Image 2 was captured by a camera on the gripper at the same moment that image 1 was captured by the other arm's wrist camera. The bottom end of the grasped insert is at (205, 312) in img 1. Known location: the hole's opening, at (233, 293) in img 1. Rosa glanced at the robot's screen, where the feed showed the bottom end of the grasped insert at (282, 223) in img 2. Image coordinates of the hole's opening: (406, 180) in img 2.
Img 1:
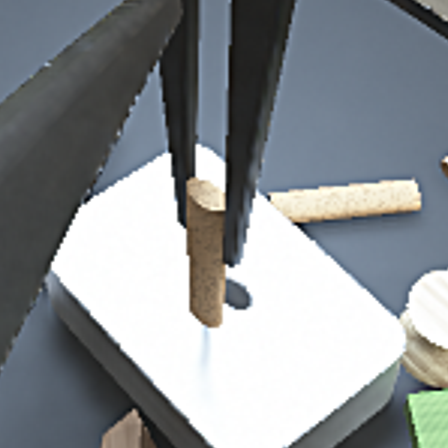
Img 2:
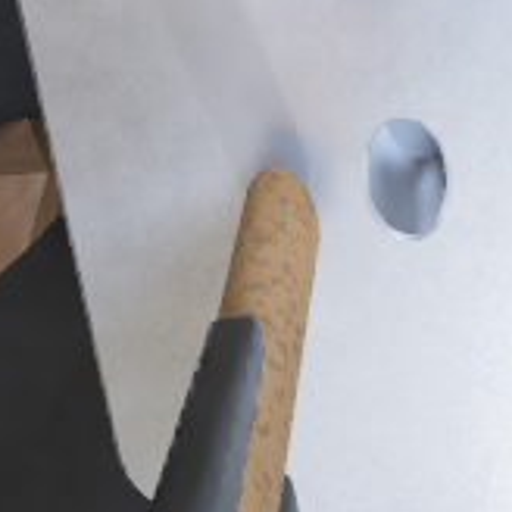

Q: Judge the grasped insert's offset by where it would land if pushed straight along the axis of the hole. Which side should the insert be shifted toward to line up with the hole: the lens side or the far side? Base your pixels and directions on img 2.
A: the lens side
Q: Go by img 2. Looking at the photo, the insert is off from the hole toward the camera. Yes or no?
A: No
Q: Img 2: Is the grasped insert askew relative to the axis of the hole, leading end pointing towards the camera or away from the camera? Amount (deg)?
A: 1° away
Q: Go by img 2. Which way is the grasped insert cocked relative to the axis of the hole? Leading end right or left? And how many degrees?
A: 2° left
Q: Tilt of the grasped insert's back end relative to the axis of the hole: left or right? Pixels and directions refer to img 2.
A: right
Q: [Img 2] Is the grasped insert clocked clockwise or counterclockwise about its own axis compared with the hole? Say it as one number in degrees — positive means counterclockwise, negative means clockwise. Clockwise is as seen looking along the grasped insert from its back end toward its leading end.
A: 3
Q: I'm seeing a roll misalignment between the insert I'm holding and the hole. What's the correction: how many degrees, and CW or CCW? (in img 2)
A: 3° CW
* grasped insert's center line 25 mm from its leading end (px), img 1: (206, 261)
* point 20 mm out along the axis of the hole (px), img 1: (233, 254)
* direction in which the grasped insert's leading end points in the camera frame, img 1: [-0.06, 0.53, 0.85]
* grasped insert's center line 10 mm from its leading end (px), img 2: (272, 277)
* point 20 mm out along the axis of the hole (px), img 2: (389, 288)
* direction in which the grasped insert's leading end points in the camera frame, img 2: [0.09, -0.60, 0.80]
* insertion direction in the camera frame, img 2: [0.14, -0.60, 0.79]
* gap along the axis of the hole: 5 mm
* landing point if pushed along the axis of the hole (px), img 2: (288, 200)
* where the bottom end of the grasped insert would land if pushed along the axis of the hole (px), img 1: (206, 320)
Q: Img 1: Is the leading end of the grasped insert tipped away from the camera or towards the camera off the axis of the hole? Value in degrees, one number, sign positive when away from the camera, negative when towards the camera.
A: -2
